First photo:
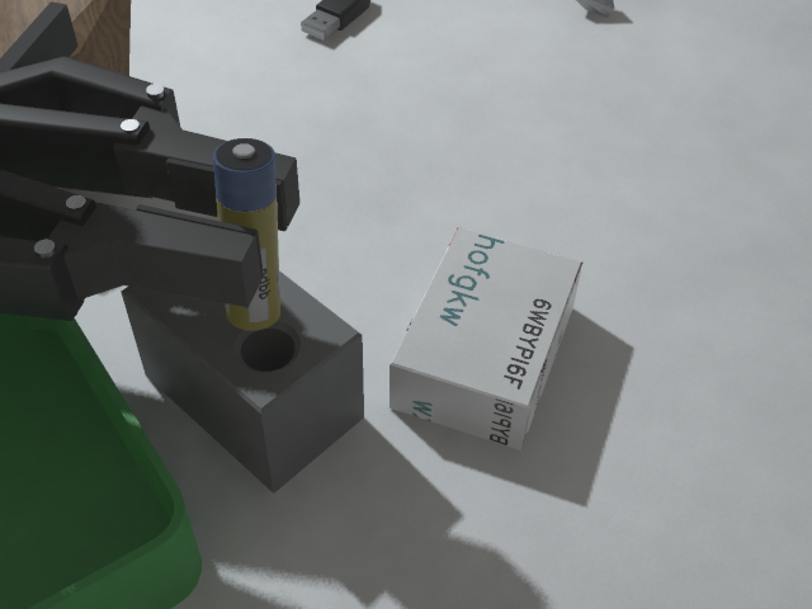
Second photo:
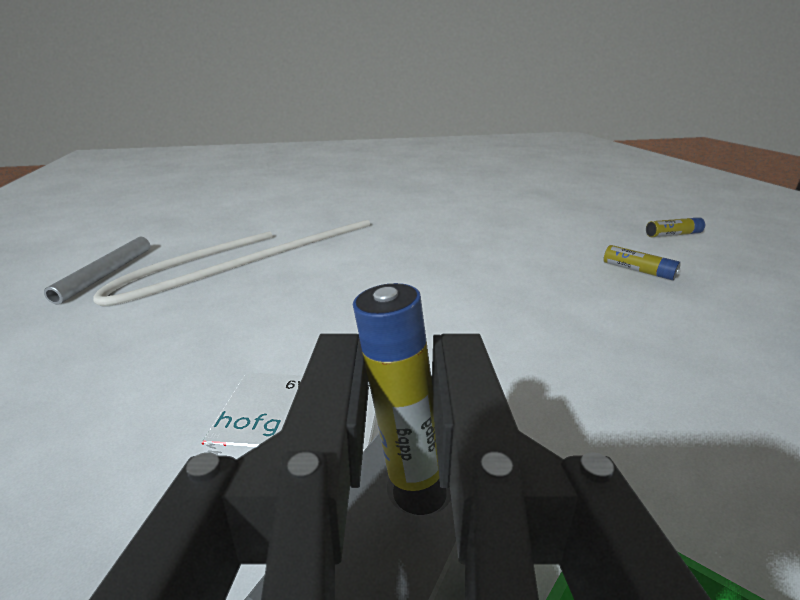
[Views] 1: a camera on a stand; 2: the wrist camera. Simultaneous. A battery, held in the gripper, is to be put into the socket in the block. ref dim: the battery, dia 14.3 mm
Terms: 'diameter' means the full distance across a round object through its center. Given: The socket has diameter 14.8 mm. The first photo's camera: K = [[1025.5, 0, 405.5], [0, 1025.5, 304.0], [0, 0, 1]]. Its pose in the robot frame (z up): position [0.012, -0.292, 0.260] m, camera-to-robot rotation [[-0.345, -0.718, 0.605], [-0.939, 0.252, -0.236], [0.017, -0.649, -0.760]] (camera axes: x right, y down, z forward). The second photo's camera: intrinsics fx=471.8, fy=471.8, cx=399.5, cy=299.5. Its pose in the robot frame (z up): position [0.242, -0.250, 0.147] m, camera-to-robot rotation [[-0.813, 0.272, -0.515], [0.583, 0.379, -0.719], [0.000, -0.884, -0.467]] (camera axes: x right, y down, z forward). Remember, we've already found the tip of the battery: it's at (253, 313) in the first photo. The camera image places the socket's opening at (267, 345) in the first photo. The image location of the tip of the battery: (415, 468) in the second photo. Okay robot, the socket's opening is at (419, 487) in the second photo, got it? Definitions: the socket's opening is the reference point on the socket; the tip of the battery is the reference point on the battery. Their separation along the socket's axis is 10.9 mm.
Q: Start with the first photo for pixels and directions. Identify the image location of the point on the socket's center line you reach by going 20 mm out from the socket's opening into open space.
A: (260, 297)
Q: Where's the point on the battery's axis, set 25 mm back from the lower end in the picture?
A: (249, 238)
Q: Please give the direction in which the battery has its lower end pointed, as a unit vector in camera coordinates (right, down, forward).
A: [-0.06, 0.74, 0.67]
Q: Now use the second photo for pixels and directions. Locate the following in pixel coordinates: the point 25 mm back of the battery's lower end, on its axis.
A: (402, 392)
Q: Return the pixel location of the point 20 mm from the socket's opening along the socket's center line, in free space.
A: (421, 432)
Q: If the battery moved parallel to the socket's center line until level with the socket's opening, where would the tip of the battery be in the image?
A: (414, 498)
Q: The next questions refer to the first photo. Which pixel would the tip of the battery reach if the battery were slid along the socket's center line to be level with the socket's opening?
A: (257, 338)
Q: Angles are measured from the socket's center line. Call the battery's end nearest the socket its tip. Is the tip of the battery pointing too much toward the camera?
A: Yes
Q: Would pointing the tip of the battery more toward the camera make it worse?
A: Yes
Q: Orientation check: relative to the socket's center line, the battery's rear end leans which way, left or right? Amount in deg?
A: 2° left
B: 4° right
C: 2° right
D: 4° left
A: B
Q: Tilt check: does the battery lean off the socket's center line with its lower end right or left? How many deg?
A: left, 4°
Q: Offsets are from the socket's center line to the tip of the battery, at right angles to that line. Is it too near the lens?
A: No
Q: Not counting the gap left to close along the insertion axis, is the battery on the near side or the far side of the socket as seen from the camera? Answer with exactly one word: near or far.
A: far
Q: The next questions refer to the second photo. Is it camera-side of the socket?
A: Yes.
